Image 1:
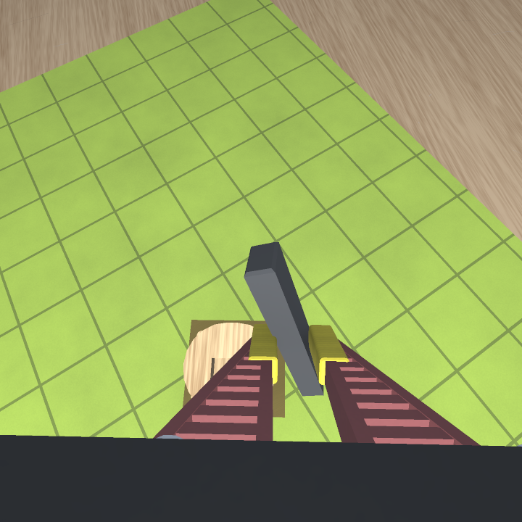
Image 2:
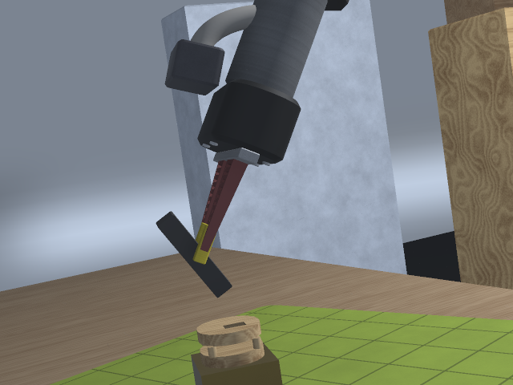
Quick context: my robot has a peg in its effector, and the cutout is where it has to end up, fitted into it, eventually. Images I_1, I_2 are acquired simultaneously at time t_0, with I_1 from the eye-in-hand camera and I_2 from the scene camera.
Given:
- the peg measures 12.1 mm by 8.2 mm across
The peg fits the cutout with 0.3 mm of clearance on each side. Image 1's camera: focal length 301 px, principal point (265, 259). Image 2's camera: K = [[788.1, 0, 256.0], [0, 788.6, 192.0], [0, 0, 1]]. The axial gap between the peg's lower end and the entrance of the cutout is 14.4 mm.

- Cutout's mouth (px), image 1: (220, 373)
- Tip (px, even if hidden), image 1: (313, 381)
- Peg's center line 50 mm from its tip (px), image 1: (276, 294)
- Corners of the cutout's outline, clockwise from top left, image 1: (211, 357), (231, 358), (229, 389), (209, 388)
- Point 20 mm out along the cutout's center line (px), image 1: (211, 374)
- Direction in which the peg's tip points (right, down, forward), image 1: [0.30, 0.74, 0.60]
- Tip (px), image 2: (223, 290)
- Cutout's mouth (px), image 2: (234, 325)
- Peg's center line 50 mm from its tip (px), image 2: (178, 235)
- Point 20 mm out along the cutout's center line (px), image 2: (229, 292)
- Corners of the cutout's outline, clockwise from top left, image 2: (222, 325), (243, 321), (246, 324), (225, 328)
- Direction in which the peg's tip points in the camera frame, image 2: [0.54, 0.72, 0.43]
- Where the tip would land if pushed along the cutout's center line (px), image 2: (227, 312)
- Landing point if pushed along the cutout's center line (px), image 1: (309, 379)
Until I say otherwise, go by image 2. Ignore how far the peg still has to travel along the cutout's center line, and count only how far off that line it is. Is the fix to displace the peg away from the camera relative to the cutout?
No
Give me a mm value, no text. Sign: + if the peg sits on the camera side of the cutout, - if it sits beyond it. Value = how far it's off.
-38
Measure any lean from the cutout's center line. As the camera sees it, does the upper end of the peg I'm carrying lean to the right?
No
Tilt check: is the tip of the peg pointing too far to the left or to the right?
right
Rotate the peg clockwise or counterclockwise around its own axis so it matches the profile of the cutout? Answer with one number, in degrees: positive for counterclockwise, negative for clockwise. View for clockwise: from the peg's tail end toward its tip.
0.0
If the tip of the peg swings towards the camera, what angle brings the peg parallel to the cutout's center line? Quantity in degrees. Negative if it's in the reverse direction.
23.0
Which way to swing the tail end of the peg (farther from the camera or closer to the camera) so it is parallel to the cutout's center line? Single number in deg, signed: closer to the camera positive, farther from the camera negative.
-23.0
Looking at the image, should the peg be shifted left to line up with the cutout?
No
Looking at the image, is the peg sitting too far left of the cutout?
Yes
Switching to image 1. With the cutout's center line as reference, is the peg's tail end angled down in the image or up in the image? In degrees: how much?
Up, 29.7°
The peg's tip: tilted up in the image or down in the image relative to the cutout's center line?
Down
